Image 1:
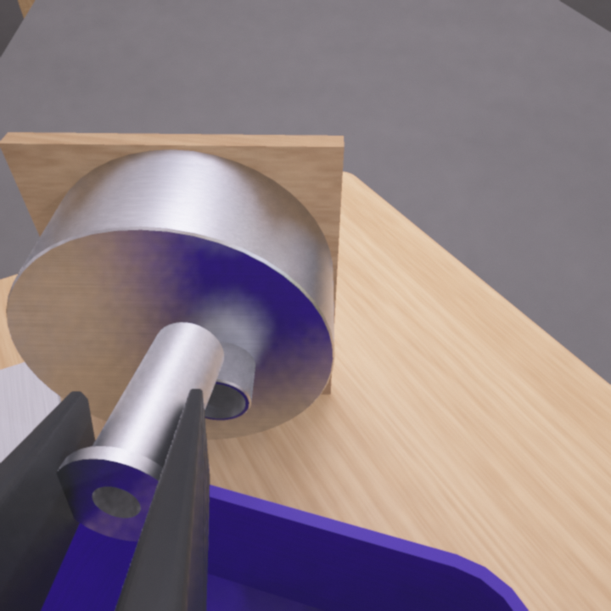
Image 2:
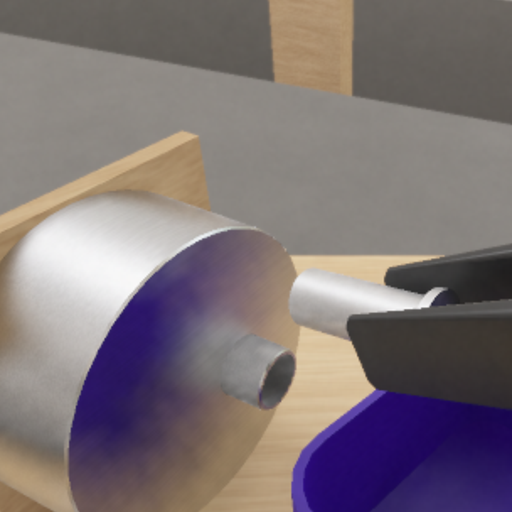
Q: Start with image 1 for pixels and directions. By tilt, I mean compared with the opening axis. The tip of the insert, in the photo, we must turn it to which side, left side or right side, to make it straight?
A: left
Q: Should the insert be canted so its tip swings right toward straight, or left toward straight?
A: Left
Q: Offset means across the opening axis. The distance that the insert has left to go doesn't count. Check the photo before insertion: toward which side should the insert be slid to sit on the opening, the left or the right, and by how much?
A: The right, 7 mm
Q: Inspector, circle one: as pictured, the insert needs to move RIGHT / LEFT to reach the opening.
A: Right
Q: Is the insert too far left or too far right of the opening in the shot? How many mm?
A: Left, 7 mm
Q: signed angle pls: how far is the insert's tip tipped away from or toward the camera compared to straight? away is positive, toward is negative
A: +9°
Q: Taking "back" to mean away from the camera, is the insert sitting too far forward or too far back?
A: too far forward
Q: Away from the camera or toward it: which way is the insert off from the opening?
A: toward
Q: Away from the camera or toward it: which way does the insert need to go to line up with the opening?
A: away
